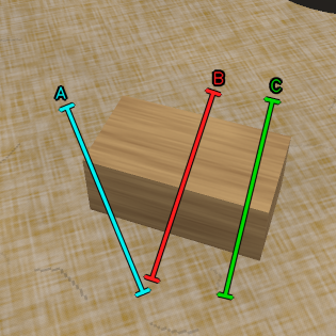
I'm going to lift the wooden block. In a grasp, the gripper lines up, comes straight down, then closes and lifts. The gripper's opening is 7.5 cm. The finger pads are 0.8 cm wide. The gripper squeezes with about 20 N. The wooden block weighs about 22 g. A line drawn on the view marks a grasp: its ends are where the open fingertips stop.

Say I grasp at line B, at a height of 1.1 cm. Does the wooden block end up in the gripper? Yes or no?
Yes
